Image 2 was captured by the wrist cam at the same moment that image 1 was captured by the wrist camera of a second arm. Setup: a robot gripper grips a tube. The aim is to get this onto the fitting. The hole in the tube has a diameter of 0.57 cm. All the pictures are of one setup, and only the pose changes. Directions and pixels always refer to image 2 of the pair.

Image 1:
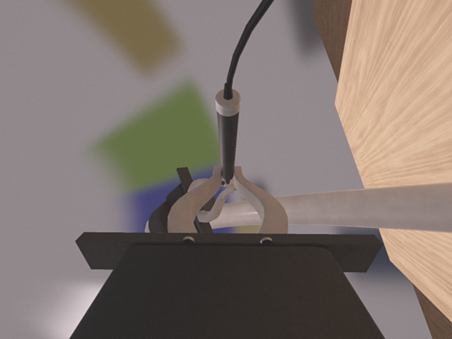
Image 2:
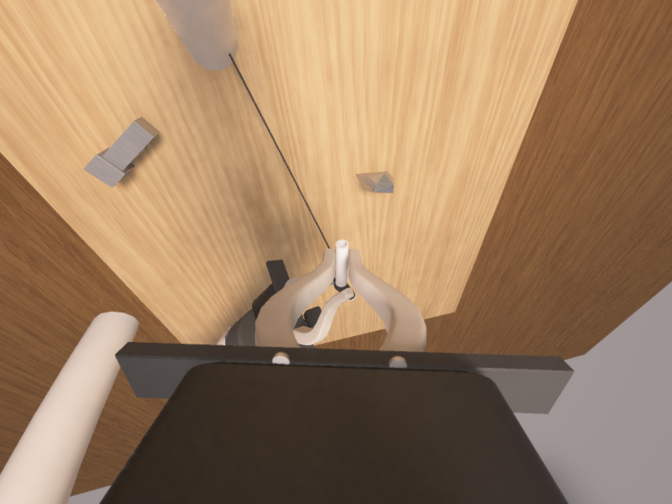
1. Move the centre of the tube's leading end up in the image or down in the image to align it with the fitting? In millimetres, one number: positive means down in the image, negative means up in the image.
-3.9
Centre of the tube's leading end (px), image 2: x=341, y=282
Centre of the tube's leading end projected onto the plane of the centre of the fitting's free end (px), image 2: x=343, y=285

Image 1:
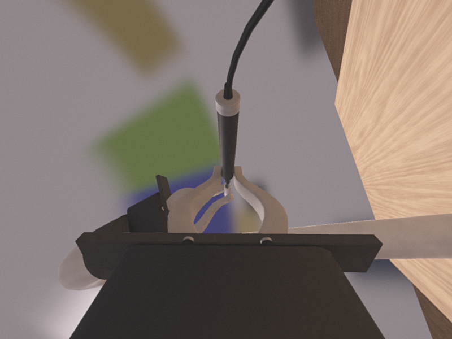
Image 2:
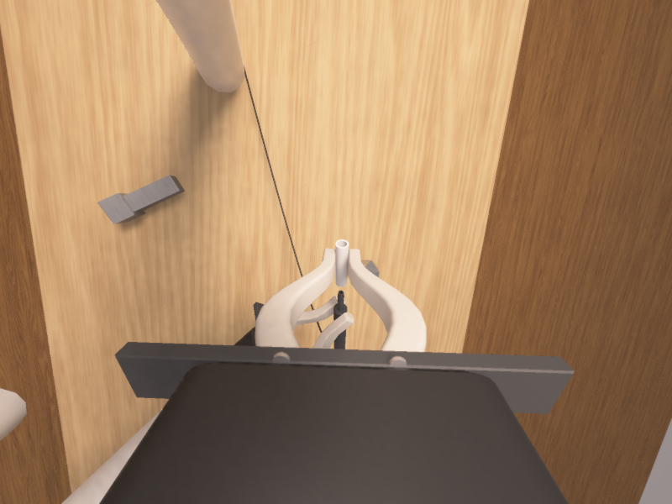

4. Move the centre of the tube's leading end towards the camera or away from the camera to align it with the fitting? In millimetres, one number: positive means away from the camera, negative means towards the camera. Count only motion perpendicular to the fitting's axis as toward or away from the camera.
0.0
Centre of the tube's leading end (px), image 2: x=341, y=282
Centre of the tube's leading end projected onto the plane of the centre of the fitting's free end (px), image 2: x=340, y=292

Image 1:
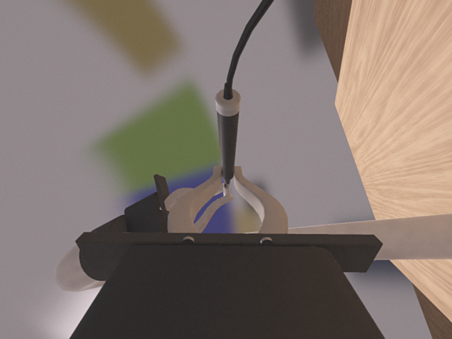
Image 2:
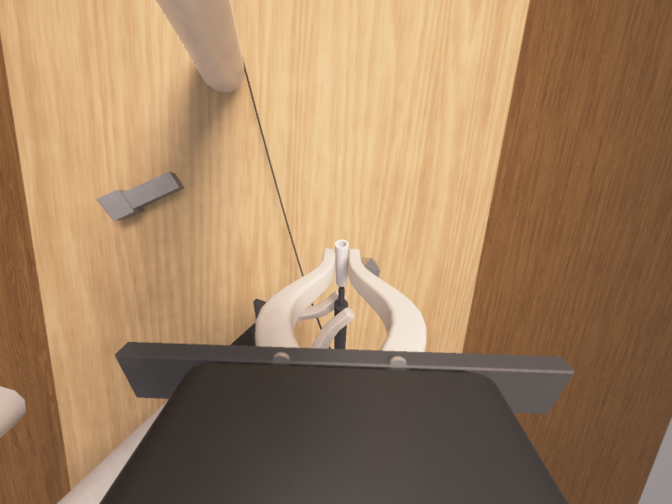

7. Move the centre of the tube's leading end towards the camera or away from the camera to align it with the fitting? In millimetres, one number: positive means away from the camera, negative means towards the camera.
1.4
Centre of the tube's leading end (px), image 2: x=341, y=282
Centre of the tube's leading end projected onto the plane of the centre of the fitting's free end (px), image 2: x=341, y=289
